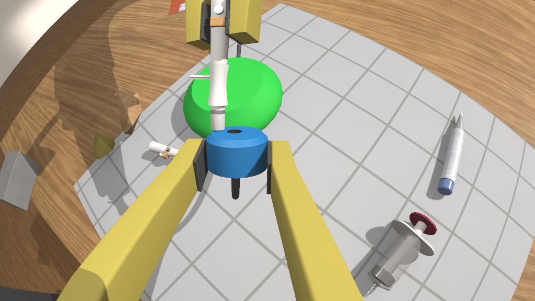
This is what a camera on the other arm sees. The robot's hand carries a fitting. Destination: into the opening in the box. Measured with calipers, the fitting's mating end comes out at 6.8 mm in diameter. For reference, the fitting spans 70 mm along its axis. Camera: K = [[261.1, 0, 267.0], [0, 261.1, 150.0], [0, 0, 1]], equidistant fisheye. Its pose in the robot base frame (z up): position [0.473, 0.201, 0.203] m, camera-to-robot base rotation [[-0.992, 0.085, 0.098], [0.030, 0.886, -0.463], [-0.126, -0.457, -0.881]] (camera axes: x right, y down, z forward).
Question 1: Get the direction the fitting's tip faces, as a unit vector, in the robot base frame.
[0.16, 0.71, -0.68]
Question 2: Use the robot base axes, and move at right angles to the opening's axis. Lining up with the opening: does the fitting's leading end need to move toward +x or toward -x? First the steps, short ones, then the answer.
Move to the right ≈ 7.9 mm, along [-0.97, -0.07, -0.25]
Move away from the viewer ≈ -2.2 mm, along [0.22, -0.73, -0.64]
x: 7.9 × -0.97 + -2.2 × 0.22 = -8.1 mm
Final answer: -x
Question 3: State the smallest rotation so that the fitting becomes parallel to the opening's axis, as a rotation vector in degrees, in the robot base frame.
[-3, 1, 1]
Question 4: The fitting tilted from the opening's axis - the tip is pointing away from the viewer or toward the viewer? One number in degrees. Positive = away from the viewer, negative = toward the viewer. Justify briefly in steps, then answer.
If it were straight, the fitting would be seen about 75° from end-on
It's seen about 78° from end-on
Its tail end leans 78 - 75 = 3° away from the viewer, so its tip points toward the viewer
Final answer: -3
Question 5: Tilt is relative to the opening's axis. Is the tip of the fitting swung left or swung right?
It's swung left.
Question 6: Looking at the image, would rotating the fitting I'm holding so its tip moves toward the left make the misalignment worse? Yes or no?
Yes
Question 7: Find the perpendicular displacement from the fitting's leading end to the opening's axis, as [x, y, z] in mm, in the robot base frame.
[-8.1, 1.1, -0.5]
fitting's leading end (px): (217,129)
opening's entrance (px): (234,131)
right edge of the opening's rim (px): (241,131)
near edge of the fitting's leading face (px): (217,130)
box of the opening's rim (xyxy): [227, 129, 241, 133]
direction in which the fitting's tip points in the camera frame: [-0.05, 0.96, 0.29]
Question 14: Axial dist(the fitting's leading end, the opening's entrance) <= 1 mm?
yes
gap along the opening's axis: 0.8 mm
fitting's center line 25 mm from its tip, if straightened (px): (216,75)
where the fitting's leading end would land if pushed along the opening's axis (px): (217,130)
